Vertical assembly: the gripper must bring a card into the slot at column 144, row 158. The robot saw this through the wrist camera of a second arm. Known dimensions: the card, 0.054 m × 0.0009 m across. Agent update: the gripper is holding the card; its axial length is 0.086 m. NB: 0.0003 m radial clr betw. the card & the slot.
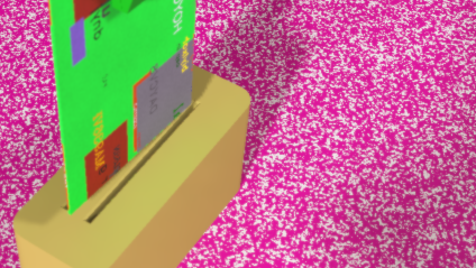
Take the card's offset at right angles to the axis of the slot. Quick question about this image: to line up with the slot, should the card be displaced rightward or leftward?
It should be displaced rightward.
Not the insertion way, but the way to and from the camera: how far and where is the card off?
4.1 mm too close to the camera
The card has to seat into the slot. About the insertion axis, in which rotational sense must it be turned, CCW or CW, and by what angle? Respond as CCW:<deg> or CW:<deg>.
CCW:3
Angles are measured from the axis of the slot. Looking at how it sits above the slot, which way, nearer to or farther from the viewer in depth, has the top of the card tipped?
Away from the viewer
